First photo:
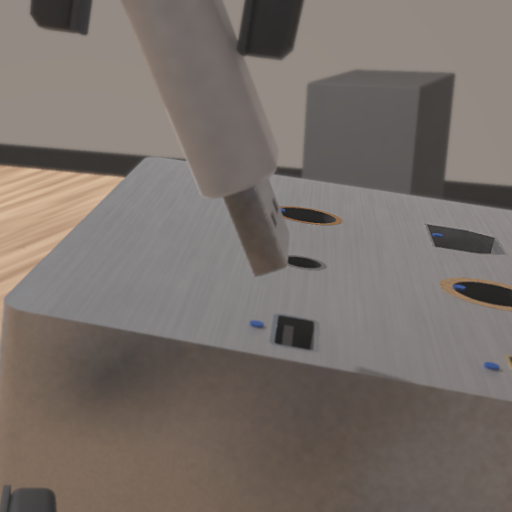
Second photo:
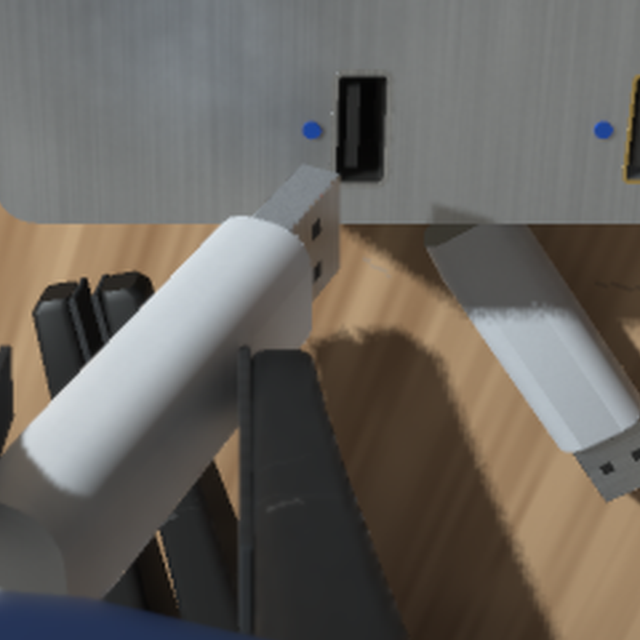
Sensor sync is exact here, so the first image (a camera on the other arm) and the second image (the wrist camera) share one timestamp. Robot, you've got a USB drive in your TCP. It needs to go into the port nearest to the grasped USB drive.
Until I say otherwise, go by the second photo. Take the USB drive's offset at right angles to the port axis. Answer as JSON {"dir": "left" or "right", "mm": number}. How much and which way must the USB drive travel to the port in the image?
{"dir": "right", "mm": 5.6}
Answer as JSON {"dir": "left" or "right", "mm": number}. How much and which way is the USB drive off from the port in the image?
{"dir": "left", "mm": 5.6}
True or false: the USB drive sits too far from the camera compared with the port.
True
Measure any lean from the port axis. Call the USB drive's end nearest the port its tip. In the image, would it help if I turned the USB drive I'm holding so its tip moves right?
No
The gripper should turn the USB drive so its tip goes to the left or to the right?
So the tip goes to the left.
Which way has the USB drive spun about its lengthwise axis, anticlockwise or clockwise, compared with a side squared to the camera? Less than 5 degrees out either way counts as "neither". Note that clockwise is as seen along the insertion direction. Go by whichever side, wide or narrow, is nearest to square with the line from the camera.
Anticlockwise
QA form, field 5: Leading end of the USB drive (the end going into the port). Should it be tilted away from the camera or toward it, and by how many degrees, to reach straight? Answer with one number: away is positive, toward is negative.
3.3°
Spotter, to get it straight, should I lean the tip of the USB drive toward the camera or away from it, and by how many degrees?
Away from the camera, 3.3°
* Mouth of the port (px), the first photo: x=295, y=332
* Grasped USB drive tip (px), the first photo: x=272, y=255
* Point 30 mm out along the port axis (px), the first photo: x=336, y=119
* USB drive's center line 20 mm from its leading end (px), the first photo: x=219, y=118
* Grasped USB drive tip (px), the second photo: x=321, y=216
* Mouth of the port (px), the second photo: x=361, y=129
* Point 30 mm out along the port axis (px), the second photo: x=387, y=260
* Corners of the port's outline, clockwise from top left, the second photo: x=338, y=75, x=387, y=75, x=383, y=182, x=335, y=182
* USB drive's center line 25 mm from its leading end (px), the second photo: x=200, y=356
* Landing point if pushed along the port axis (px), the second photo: x=315, y=168
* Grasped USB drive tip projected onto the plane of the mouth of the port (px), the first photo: x=258, y=337
